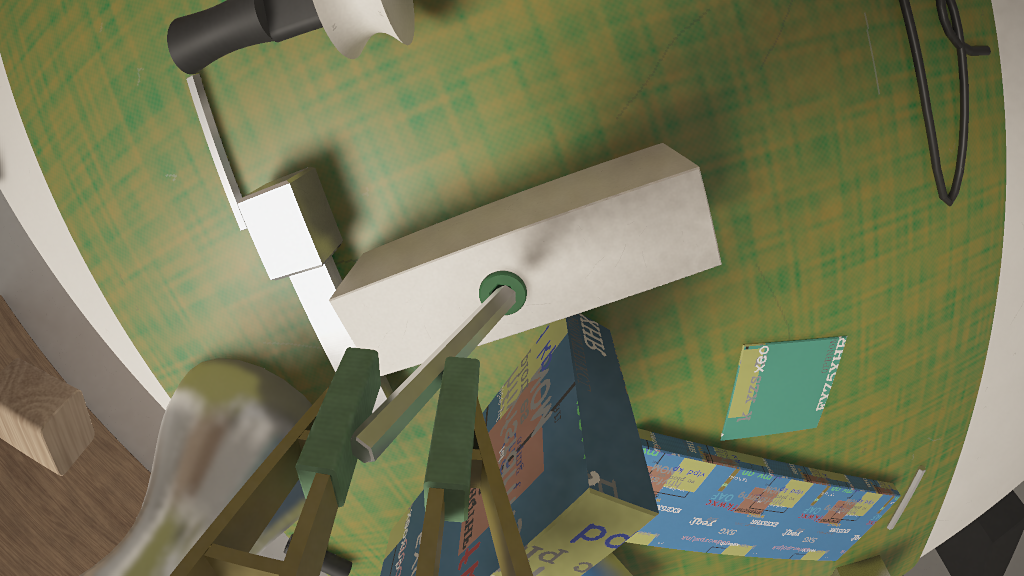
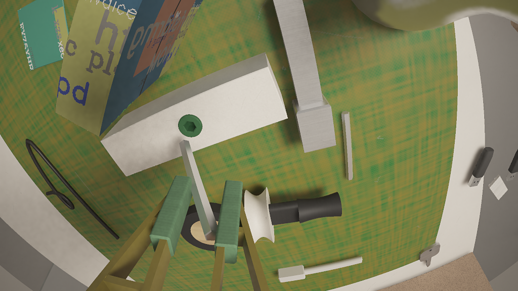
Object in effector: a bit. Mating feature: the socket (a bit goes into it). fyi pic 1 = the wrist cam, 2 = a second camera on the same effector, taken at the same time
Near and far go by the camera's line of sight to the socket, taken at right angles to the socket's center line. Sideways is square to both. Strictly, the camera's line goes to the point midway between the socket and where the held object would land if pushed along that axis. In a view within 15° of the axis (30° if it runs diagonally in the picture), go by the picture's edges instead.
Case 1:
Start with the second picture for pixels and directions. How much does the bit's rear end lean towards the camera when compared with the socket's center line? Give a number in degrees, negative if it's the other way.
11
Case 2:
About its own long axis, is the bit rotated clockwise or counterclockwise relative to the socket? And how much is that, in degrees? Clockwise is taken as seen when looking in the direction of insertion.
clockwise, 18°
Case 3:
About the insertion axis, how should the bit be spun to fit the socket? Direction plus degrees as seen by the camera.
CCW 18°
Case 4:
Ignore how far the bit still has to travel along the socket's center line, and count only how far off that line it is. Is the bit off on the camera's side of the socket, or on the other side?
the other side
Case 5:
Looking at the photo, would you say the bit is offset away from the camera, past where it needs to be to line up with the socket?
Yes
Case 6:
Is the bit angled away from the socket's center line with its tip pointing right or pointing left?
left
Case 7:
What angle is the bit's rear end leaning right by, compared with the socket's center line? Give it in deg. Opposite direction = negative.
19
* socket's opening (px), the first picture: (502, 295)
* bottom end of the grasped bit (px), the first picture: (506, 295)
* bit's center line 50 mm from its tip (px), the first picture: (365, 445)
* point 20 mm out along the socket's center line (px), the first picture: (498, 341)
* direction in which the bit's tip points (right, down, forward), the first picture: [0.38, -0.41, 0.83]
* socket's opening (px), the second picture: (189, 127)
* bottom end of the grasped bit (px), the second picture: (184, 144)
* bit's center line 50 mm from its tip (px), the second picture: (211, 232)
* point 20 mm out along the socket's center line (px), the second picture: (178, 151)
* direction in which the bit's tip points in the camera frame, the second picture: [-0.38, -0.49, 0.78]
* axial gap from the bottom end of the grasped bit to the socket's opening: 7.9 mm
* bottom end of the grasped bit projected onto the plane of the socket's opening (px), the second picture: (188, 135)
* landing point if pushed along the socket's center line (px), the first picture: (507, 279)
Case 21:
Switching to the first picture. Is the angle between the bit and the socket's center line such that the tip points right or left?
right
